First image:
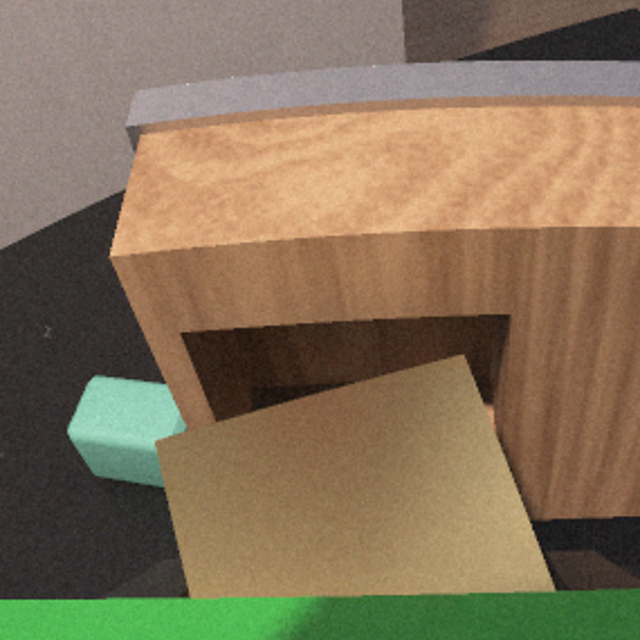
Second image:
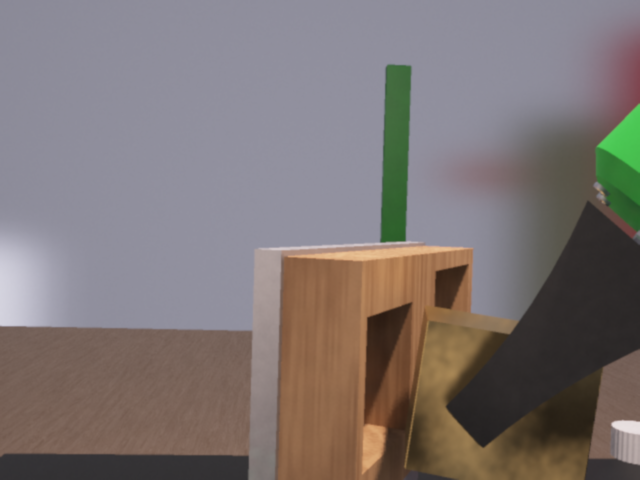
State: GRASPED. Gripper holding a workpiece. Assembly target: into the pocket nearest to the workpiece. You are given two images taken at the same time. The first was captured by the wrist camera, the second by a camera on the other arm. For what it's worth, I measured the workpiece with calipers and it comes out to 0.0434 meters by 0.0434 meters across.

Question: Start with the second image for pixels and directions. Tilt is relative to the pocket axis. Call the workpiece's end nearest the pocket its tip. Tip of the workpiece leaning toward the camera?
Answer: Yes

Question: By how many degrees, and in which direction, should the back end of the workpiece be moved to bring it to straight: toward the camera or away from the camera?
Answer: 17°, toward the camera

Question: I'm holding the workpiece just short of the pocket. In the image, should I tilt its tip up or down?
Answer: Down

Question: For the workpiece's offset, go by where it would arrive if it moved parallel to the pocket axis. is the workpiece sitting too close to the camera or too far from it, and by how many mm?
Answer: too close to the camera, 6 mm

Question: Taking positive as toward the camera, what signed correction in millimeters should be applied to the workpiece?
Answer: -6 mm

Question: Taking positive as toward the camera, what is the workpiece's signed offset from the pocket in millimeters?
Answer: +6 mm

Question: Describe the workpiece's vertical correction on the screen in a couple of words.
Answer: Move it down

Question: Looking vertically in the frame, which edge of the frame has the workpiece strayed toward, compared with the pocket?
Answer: The top edge
